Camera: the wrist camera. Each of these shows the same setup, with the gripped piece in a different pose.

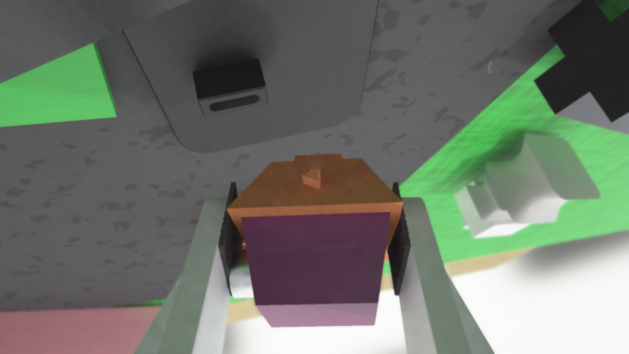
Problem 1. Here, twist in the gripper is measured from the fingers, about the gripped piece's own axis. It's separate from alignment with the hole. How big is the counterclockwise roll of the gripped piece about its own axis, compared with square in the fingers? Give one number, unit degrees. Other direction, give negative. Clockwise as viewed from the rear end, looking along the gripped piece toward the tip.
5
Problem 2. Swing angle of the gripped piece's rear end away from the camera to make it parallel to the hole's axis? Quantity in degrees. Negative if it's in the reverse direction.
6
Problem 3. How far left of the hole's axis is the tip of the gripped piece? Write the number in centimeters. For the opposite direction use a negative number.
-1.5
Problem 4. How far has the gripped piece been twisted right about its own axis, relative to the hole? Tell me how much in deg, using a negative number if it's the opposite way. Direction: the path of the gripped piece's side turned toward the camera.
-5
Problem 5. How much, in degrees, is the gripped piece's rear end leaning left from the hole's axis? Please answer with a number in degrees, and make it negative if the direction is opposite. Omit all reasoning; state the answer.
15
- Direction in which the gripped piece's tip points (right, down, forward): [0.00, -0.85, 0.52]

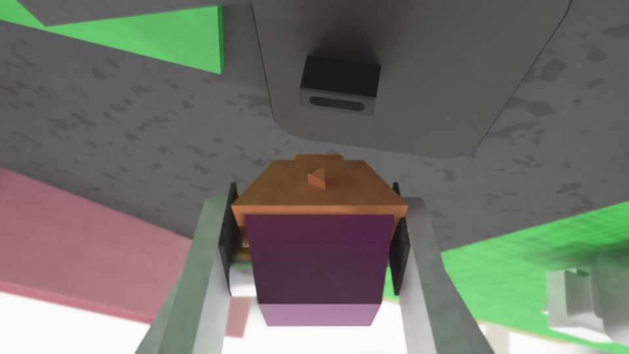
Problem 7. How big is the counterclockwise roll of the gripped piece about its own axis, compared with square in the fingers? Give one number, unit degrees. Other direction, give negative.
0
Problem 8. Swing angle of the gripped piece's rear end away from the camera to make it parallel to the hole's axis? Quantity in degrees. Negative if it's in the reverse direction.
8
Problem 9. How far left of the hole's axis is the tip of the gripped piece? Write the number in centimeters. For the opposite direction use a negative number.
0.2
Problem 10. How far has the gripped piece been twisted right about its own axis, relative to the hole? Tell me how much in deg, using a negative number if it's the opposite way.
1
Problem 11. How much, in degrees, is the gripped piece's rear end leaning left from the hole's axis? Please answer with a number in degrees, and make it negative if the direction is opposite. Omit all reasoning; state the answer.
-9
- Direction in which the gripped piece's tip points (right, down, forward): [0.00, -0.85, 0.52]

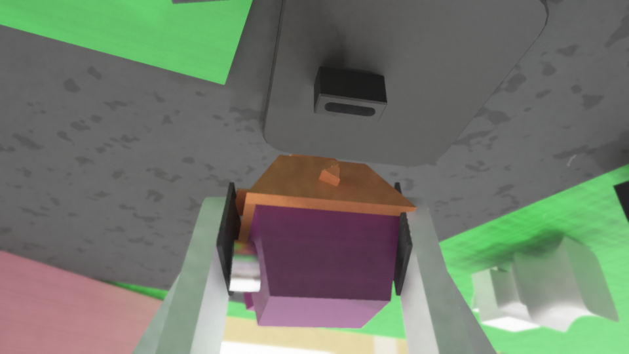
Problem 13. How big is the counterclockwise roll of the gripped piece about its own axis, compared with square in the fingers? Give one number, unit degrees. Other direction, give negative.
-13
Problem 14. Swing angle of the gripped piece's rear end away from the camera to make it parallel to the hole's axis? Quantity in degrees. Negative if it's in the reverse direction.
3
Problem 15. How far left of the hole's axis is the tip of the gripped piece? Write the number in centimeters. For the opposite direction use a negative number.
0.8
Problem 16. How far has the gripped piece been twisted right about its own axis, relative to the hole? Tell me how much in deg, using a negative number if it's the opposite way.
2
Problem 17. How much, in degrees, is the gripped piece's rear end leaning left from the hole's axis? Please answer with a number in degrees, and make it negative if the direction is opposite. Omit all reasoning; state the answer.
-2
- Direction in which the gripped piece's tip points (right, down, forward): [-0.04, -0.82, 0.57]
